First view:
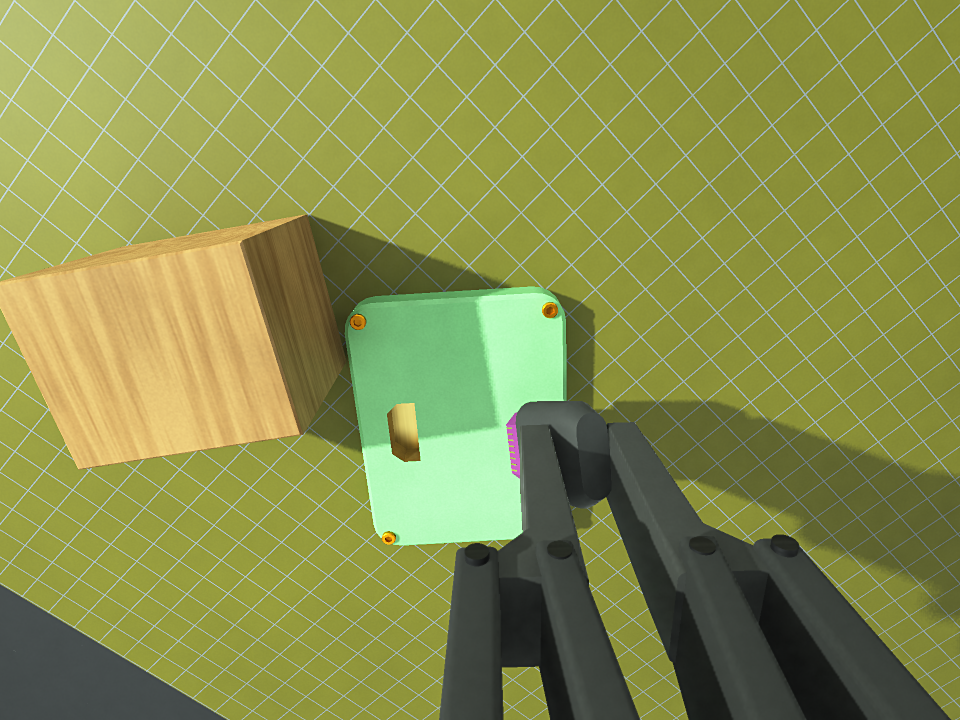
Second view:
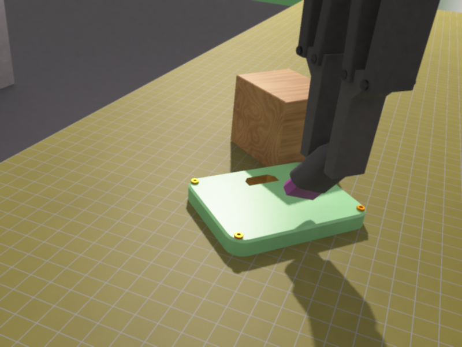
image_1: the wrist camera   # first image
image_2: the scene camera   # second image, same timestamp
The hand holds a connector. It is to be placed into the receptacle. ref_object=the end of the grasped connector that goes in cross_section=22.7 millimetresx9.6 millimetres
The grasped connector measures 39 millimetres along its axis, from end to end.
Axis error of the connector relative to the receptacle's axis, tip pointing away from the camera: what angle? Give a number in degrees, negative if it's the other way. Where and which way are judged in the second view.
11
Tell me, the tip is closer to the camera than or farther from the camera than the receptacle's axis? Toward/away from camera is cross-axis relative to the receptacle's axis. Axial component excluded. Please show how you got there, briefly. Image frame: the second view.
The second view: tip at x=297, y=191, receptacle at x=260, y=179
The first view: tip at x=521, y=446, receptacle at x=403, y=433
Let g be the gap along the axis, d the offset away from the second view's camera, and s the offset to the right in the second view
s ≈ 23.5 mm
In the second view it looks -4.1 mm out along the axis: 0.87 g + 0.48 d - 0.02 s = -4.1
In the first view it looks 38.4 mm across the axis (right is positive): -0.96 d + 0.29 s = 38.4
Solving: g = 14.0 mm, d = -32.9 mm
Answer: closer
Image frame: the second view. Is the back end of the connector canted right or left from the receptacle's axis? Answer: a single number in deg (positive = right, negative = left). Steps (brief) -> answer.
Tip at x=297, y=191
20 mm back along its center line: x=320, y=172
If it were straight, that would be at x=302, y=161
The difference has a component of 19.5 px right
At about 1.78 px/mm, that's 19.5 / 1.78 = 11.0 mm
Its back end leans asin(11.0 / 20) = 33° that way, so its tip points left
Answer: 33
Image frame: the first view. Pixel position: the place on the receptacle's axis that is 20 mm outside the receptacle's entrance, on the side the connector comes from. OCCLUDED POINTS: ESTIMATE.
x=396, y=463
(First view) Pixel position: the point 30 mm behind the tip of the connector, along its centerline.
x=574, y=453
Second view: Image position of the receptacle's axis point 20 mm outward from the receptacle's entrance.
x=264, y=152
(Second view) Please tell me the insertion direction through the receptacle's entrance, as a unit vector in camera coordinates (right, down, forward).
[-0.07, 0.87, 0.48]
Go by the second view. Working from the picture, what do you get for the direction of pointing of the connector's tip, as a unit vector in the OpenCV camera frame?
[-0.57, 0.56, 0.59]
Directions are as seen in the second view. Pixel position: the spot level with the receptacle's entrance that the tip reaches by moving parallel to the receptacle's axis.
x=293, y=211
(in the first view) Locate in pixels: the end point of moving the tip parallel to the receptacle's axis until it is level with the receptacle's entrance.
x=518, y=426
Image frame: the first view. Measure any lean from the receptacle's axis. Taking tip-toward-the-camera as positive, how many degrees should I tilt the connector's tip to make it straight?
26 degrees
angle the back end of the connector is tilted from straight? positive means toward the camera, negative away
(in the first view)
+26°
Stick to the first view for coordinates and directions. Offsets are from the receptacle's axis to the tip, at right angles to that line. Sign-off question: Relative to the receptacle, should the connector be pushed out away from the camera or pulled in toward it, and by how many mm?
Out away from the camera, 4.7 mm
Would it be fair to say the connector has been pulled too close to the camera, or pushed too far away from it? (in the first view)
pulled
